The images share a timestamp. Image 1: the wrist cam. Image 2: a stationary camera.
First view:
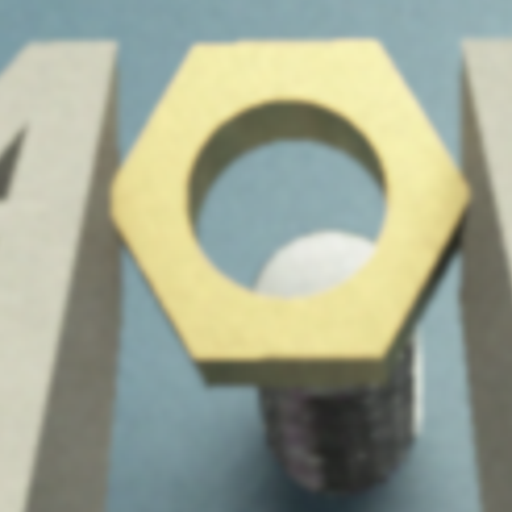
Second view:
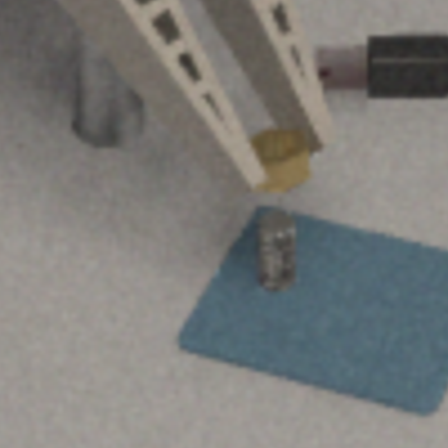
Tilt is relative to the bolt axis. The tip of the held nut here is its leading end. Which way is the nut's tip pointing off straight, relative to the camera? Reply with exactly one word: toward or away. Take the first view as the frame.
away

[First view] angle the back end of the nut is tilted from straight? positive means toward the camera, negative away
+9°

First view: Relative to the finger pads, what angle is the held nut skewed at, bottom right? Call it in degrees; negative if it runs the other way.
3

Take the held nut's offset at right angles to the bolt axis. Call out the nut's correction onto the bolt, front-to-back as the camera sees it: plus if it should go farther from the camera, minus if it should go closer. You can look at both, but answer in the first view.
+1.1 mm

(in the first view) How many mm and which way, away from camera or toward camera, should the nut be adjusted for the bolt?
1.1 mm away from the camera.
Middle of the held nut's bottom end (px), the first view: (294, 235)
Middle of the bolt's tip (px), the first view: (331, 307)
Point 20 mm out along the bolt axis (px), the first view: (317, 165)
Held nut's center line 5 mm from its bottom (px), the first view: (290, 213)
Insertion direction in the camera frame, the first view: [0.06, 0.52, 0.85]
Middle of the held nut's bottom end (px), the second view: (277, 175)
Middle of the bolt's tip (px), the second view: (275, 222)
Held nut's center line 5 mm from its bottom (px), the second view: (275, 157)
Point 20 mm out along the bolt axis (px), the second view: (275, 160)
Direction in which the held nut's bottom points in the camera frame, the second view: [0.12, 0.75, 0.65]
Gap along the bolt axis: 0.0138 m
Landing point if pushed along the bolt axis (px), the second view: (277, 217)
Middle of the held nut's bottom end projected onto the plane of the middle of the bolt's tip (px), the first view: (305, 329)

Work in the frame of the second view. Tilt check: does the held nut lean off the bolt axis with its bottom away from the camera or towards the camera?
Towards

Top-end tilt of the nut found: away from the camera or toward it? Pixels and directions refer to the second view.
The top end is tilted 7° away from the camera.

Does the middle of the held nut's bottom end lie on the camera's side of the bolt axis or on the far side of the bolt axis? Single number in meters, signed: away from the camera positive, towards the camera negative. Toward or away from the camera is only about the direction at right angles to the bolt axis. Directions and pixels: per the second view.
0.0019

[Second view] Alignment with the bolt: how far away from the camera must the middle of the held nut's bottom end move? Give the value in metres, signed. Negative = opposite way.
-0.0019
